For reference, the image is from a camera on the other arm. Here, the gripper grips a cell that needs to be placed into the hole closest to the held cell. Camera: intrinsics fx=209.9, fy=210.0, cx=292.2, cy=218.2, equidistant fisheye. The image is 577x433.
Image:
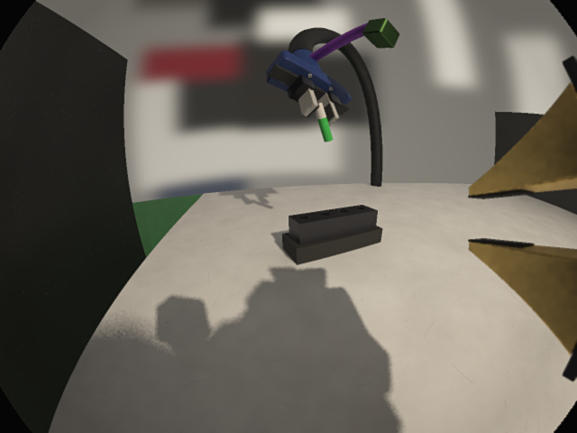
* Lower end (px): [328, 140]
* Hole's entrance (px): [324, 213]
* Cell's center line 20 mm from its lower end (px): [323, 124]
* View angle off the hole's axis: 72°
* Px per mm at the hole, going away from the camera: 0.3
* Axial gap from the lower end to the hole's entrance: 83.7 mm
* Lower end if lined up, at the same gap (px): [325, 140]
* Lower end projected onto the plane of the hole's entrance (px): [328, 212]
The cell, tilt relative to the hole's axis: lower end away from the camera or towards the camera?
Away
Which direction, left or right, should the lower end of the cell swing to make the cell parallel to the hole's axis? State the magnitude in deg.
16° left
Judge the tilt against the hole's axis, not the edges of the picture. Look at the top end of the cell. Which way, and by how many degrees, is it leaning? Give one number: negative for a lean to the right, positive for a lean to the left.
+16°
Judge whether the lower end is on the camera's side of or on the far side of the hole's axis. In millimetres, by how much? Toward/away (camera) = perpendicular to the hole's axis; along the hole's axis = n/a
Can't tell exactly from this view: probably between 2.0 mm to the far side and 19.0 mm to the far side. A closer look or another angle would help.
